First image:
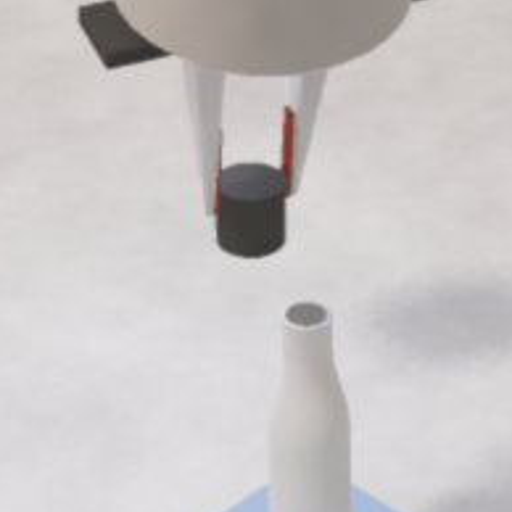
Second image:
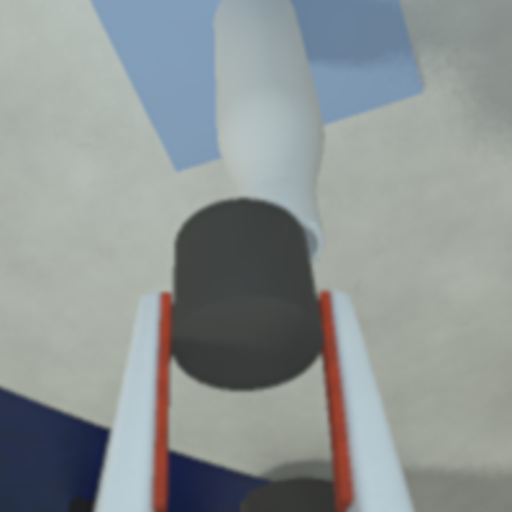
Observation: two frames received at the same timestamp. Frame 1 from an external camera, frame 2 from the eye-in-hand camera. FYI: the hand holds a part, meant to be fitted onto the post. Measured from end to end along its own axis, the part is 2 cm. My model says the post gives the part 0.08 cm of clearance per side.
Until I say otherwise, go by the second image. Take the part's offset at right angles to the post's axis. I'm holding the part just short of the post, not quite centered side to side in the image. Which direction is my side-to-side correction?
Rightward.

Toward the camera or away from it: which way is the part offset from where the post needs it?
Toward

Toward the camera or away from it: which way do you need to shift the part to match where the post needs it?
Away

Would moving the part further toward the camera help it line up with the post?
No
